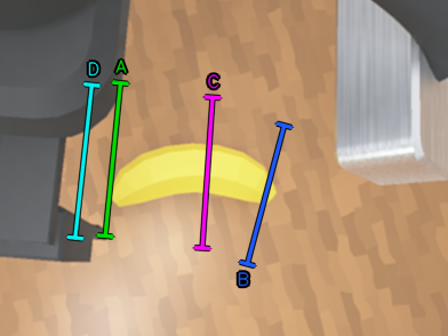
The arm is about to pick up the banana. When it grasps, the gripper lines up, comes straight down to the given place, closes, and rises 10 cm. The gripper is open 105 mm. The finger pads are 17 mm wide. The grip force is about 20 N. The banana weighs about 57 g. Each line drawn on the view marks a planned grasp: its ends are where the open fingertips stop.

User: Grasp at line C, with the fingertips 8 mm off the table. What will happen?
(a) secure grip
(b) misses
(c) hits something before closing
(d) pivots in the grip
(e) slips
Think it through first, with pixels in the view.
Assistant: Open fingertips: [202, 248] and [212, 97]
Way in: clear.
The fingers overlap it by 21 mm from their tips.
Width at the pads: 32 mm
Once gripped, the pads press on it head-on.
Weight: about 57 g
Center of mass: [192, 174], 13 mm horizontally from the middle of where it's gripped
The pads can hold that.
Answer: a
